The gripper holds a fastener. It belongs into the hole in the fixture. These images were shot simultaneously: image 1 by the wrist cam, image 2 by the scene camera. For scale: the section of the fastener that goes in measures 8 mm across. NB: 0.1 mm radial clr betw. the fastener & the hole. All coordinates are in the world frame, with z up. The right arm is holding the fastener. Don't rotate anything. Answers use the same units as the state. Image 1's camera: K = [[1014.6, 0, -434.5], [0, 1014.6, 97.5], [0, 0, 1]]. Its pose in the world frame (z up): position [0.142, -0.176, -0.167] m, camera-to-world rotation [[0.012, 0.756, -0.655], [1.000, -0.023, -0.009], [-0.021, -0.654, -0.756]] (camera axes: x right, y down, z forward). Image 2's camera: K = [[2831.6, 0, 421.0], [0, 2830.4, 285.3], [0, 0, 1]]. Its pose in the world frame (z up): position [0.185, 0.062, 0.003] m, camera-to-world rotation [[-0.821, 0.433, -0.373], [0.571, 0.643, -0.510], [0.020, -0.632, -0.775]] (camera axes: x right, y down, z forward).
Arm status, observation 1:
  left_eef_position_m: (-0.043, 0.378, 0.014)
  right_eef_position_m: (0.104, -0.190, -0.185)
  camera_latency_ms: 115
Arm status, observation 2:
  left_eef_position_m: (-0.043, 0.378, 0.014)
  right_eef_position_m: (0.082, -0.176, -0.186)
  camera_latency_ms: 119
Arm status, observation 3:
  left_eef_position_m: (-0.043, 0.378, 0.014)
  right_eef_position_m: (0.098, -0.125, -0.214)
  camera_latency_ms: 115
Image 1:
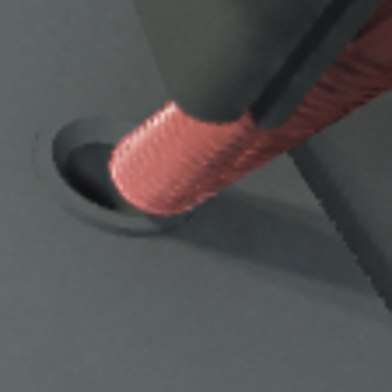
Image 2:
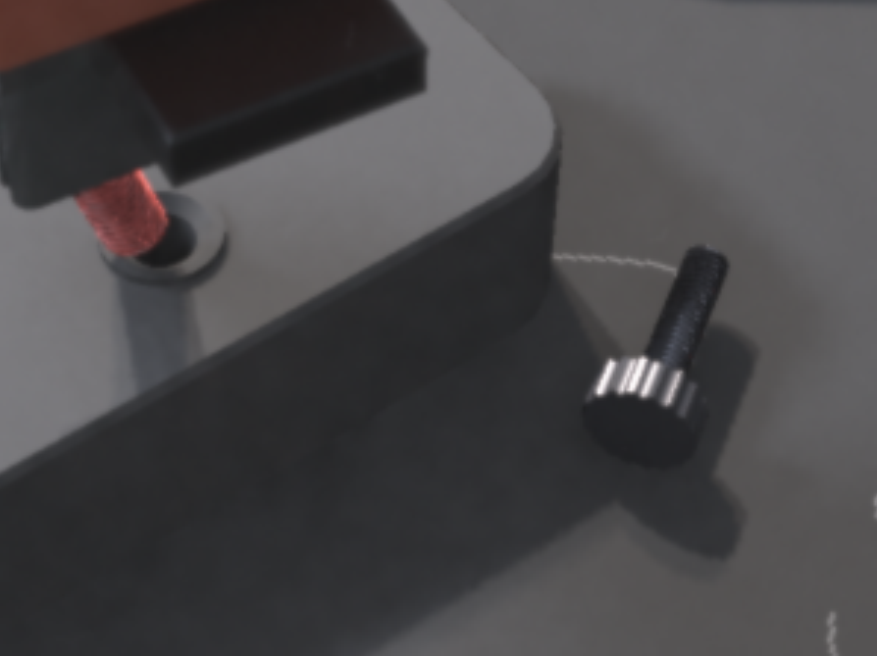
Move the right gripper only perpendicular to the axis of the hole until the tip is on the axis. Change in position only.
(-0.004, -0.001, 0.000)

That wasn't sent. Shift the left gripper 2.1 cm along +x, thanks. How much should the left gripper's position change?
(0.021, 0.000, 0.000)
